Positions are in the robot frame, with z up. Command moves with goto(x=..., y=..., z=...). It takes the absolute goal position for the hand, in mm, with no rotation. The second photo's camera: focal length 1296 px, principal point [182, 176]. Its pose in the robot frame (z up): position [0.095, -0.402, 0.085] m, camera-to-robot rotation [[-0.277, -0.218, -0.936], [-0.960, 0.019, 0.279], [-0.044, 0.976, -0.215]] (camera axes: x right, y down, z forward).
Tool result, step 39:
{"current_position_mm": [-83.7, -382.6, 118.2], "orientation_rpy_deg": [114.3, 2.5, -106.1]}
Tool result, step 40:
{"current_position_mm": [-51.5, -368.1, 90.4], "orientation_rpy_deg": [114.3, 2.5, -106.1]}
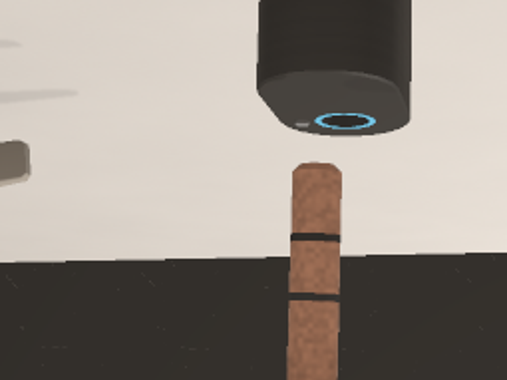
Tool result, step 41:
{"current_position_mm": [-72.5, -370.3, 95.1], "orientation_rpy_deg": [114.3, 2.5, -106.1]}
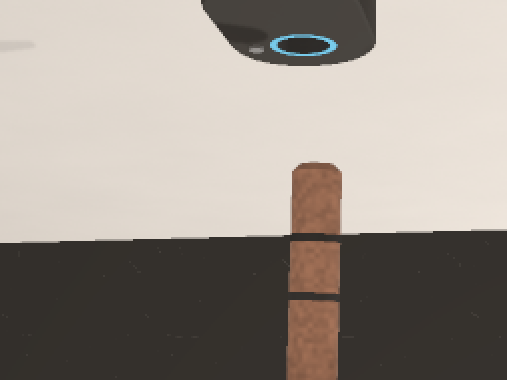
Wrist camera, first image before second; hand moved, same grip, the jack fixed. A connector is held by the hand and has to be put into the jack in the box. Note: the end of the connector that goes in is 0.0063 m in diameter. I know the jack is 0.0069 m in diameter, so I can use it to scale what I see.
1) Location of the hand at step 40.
[-51.5, -368.1, 90.4]
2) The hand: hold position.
goto(x=-72.5, y=-370.3, z=95.1)
